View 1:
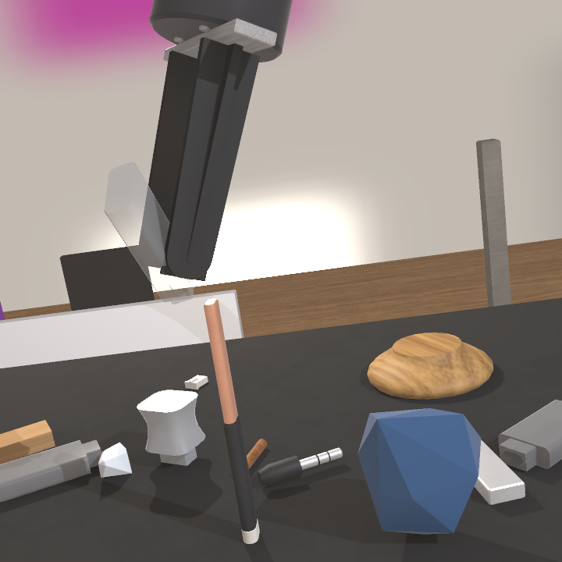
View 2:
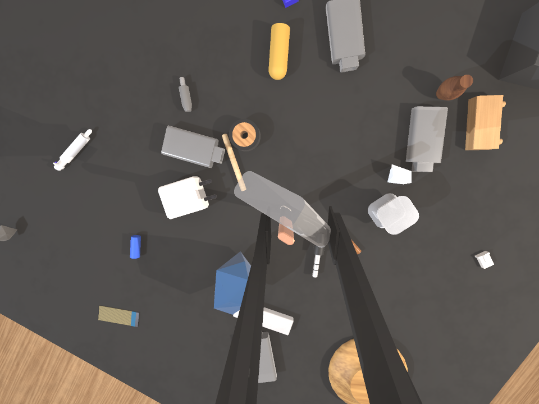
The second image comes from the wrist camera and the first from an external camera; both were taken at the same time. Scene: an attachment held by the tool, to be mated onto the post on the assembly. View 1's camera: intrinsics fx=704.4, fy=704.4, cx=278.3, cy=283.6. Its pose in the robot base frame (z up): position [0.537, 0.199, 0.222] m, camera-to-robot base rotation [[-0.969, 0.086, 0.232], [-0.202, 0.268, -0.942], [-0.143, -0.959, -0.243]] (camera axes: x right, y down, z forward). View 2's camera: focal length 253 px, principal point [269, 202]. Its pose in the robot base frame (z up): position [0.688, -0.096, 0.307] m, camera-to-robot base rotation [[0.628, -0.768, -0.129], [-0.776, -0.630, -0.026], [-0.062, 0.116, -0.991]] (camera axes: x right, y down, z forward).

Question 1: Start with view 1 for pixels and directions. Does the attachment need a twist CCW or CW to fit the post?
It needs a 3° twist CW.
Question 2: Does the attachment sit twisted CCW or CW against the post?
It sits twisted 3° CCW.
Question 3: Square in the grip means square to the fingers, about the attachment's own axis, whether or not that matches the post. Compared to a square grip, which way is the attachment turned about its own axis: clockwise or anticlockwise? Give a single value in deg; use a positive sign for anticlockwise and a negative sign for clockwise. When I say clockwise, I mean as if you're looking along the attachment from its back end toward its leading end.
-34
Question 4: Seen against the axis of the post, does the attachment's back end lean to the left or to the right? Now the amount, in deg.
left, 15°
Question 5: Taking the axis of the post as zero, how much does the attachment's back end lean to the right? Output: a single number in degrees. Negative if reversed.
-15
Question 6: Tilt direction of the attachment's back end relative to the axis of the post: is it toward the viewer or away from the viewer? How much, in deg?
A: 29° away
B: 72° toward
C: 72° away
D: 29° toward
D
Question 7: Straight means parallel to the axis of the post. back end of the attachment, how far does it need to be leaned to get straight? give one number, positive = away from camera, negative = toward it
+29°
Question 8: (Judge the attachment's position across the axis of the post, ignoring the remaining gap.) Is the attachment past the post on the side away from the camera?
Yes
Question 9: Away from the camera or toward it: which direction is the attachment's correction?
Toward the camera.
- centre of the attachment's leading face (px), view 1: [183, 289]
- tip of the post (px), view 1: [210, 301]
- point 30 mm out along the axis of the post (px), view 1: [200, 243]
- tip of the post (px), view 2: [286, 238]
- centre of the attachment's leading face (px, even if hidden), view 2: [310, 229]
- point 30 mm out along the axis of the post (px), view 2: [286, 252]
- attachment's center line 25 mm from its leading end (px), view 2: [298, 221]
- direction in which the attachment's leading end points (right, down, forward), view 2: [0.41, 0.30, 0.86]
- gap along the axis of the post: 6 mm
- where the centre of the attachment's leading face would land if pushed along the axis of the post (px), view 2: [309, 227]
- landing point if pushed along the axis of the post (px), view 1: [185, 299]
